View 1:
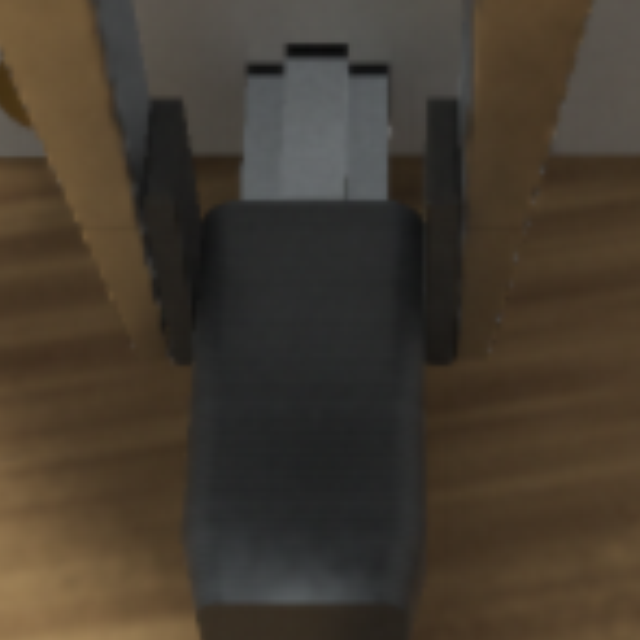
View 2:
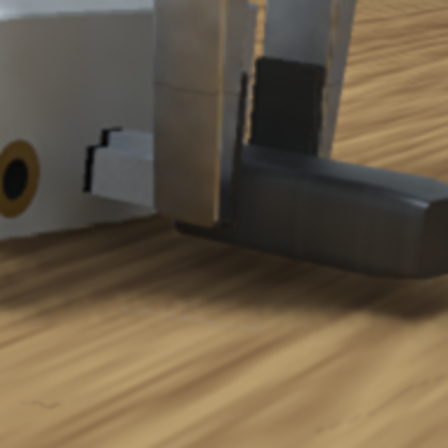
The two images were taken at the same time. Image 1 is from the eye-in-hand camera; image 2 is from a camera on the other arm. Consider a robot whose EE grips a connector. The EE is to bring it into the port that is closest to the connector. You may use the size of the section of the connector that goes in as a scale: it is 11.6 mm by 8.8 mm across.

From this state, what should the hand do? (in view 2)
It's lined up and straight, so push it straight in.
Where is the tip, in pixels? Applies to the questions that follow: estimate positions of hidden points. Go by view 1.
x=319, y=101
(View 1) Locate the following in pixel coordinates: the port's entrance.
x=318, y=91
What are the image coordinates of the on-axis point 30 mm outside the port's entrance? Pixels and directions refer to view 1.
x=310, y=389
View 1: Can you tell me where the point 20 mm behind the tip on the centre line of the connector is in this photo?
x=313, y=294
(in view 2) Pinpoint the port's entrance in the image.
x=108, y=166
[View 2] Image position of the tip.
x=115, y=167
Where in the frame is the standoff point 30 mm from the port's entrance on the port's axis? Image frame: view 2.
x=298, y=205
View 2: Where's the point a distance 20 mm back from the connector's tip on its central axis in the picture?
x=239, y=193
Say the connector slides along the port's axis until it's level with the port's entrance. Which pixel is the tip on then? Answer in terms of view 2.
x=108, y=166
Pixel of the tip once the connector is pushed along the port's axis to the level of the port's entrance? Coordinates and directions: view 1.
x=319, y=91
